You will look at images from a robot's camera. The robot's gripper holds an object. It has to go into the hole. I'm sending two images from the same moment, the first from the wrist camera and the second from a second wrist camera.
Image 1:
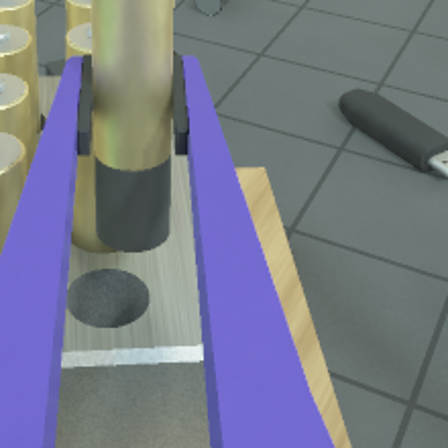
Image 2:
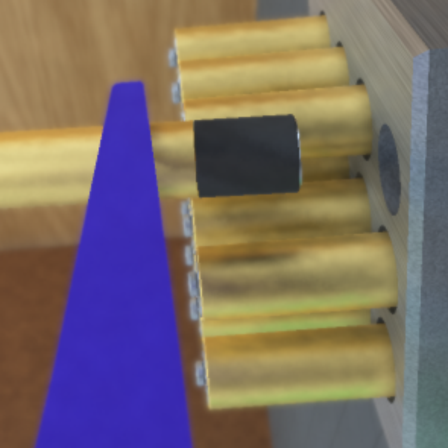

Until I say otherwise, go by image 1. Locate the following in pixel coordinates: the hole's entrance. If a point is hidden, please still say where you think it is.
(107, 297)

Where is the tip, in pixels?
(133, 231)

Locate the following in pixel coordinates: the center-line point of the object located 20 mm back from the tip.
(132, 108)

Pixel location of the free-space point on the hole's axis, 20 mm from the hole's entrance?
(106, 187)

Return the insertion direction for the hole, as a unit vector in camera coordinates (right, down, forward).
[0.00, 0.88, 0.47]

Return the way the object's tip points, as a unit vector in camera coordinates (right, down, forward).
[0.00, 0.91, 0.43]

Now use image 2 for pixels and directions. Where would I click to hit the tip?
(297, 152)

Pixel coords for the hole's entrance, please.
(388, 169)

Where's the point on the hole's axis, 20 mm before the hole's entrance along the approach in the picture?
(240, 181)

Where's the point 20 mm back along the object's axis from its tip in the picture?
(148, 161)

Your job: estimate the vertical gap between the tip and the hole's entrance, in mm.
12 mm

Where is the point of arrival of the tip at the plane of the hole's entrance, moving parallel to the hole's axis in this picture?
(389, 145)

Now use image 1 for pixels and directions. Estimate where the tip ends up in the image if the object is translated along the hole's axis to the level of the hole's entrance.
(133, 297)

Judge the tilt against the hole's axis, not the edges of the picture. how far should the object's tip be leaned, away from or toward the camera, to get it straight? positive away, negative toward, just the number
+3°

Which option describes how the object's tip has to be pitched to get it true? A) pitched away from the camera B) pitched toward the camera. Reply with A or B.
A

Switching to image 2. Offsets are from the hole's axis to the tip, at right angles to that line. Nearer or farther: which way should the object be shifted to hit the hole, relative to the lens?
Farther

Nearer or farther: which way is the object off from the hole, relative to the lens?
Nearer
